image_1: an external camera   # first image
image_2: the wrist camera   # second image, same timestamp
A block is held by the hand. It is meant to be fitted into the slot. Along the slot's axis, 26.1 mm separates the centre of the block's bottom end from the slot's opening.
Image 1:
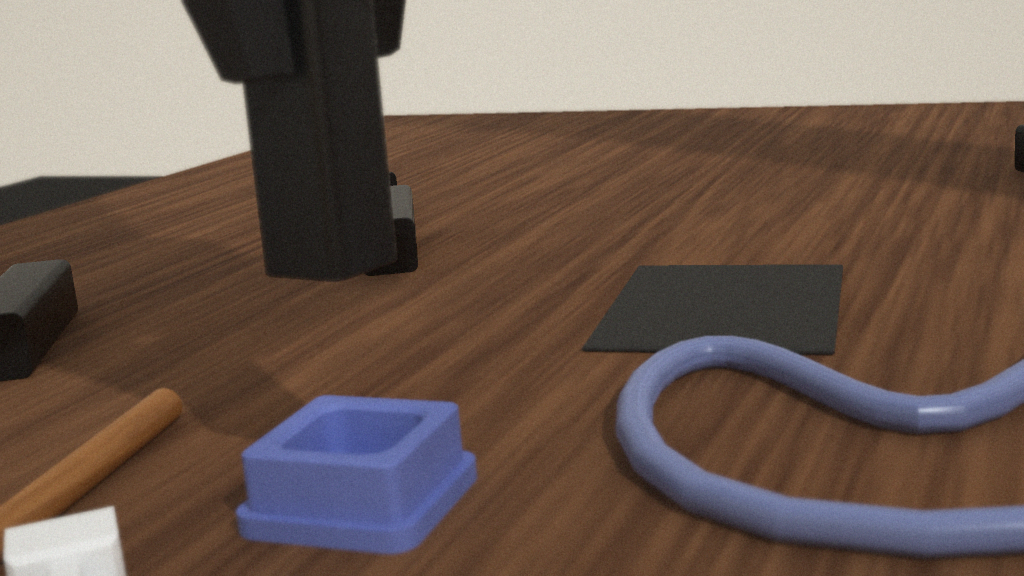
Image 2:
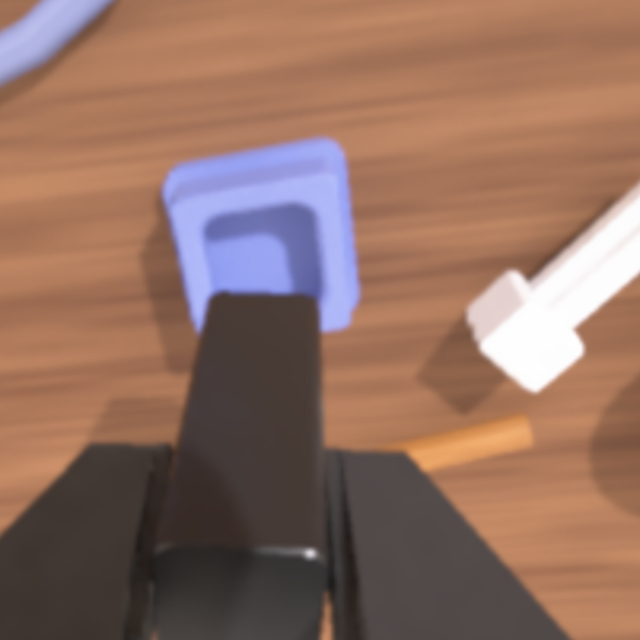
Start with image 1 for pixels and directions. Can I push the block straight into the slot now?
Not yet. Turn the block 11° anticlockwise, as seen from its rear end. Then push it straight in.
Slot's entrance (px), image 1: [353, 427]
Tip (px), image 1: [332, 268]
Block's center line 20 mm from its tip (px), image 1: [318, 137]
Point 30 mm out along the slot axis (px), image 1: [331, 243]
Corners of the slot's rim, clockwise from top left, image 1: [272, 446], [328, 403], [429, 409], [380, 453]
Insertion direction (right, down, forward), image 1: [0.08, 0.96, 0.26]
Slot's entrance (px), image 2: [263, 267]
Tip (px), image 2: [261, 343]
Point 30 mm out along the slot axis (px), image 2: [261, 353]
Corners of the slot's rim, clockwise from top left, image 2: [196, 222], [312, 202], [326, 310], [218, 326]
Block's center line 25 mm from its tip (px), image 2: [252, 444]
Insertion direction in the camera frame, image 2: [0.05, -0.59, 0.80]
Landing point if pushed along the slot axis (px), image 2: [263, 269]
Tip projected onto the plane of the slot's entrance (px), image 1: [351, 427]
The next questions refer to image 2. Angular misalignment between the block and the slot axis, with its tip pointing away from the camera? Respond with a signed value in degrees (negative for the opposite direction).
-1
